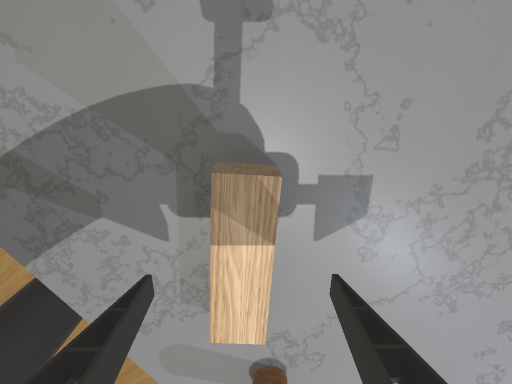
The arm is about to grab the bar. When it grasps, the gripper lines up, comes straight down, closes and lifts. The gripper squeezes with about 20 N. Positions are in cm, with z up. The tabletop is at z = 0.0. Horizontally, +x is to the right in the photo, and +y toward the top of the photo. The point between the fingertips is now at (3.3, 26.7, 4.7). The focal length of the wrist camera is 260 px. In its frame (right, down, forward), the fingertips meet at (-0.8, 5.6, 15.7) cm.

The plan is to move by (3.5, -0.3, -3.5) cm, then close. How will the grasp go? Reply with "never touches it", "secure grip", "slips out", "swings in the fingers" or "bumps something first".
bumps something first
